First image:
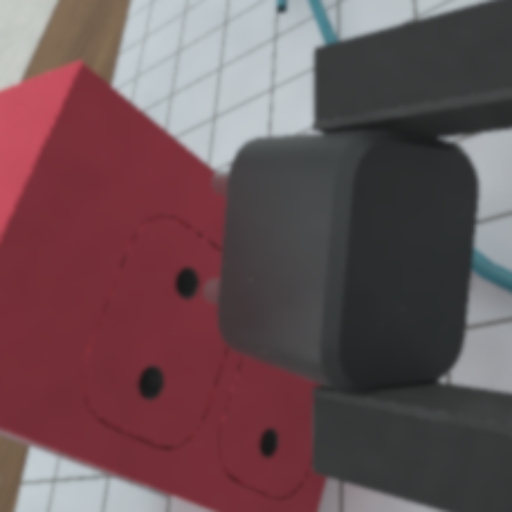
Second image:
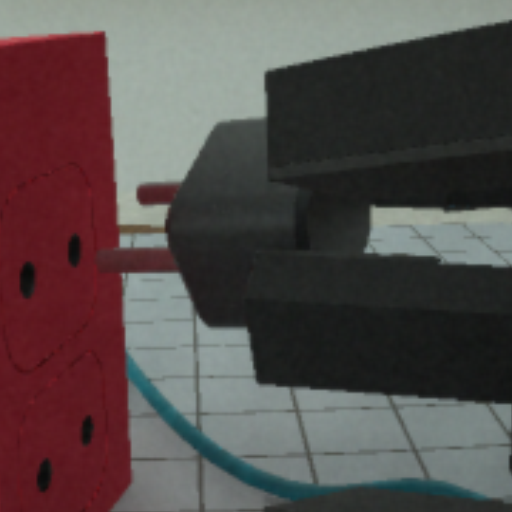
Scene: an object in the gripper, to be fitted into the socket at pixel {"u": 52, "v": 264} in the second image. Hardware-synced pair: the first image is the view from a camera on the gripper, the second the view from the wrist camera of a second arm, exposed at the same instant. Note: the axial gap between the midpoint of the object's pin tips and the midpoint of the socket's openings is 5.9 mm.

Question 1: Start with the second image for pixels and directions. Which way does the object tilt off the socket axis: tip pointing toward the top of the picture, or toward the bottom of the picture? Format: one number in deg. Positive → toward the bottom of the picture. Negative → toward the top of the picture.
3
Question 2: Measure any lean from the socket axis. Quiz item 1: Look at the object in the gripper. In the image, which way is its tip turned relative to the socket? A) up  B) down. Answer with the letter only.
B
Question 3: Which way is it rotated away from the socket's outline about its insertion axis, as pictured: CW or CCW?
CCW
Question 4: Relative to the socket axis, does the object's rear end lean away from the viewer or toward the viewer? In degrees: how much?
11 degrees toward
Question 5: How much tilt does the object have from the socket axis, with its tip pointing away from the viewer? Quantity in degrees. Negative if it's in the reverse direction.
11
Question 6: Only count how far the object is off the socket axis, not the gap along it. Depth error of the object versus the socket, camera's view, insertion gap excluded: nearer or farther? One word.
farther
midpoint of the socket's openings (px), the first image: (169, 331)
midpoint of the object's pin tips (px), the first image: (215, 236)
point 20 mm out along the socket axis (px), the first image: (256, 343)
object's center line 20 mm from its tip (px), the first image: (293, 248)
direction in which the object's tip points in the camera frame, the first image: [-0.49, -0.09, 0.87]
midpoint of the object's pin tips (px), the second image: (121, 226)
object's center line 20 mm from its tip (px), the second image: (221, 222)
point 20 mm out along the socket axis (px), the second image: (166, 269)
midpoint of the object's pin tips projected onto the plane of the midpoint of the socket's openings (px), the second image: (91, 225)
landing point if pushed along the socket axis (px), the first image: (192, 237)
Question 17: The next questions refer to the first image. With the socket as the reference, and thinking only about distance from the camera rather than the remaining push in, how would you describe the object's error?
Further from the camera than the target
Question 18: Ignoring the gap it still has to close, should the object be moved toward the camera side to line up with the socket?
Yes
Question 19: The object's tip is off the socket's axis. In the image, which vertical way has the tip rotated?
Up
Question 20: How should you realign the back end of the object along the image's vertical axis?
Tilt it up
